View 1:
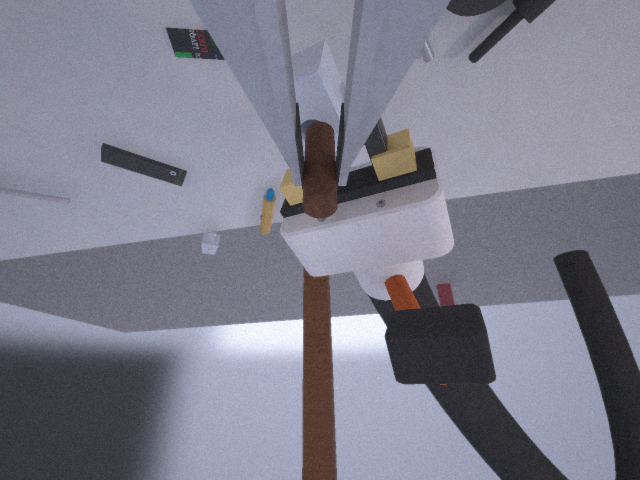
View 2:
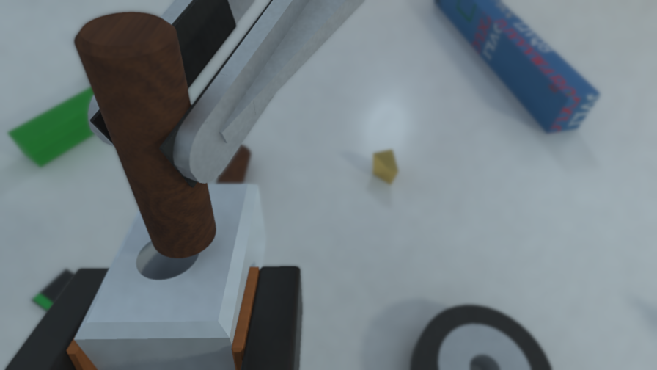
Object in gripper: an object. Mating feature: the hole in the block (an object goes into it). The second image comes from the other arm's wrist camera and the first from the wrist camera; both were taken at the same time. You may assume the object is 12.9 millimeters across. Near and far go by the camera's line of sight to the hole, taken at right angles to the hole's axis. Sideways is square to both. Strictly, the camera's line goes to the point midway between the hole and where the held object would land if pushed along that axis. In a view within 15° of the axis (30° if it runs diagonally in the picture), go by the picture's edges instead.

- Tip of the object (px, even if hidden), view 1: (319, 132)
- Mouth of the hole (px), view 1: (313, 132)
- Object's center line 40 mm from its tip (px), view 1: (319, 200)
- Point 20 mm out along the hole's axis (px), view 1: (308, 160)
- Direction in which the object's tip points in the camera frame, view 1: [0.00, -0.83, 0.56]
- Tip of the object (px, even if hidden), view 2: (185, 236)
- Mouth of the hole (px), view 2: (168, 254)
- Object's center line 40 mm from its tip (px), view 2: (133, 59)
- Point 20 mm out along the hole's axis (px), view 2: (140, 183)
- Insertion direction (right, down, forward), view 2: [0.00, 0.76, 0.65]
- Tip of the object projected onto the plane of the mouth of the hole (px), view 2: (190, 250)
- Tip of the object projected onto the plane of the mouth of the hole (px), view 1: (320, 126)
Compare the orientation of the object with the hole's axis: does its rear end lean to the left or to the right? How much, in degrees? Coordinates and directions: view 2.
Right, 1°
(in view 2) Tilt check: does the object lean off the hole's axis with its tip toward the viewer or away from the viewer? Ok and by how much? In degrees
Away, 5°
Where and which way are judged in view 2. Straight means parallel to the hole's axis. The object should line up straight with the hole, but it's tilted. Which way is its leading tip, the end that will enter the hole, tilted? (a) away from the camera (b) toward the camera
a
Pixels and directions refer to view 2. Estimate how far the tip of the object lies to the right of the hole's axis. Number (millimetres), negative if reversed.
+4.5
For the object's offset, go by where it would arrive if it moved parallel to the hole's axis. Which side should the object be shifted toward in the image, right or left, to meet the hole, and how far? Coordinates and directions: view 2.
Left, 4.5 mm
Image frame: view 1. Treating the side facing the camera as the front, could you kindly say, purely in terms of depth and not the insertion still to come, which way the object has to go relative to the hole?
Toward the back
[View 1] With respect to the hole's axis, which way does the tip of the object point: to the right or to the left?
Left
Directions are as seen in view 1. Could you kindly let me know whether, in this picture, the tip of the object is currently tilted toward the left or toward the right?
The tip is tilted toward the left.
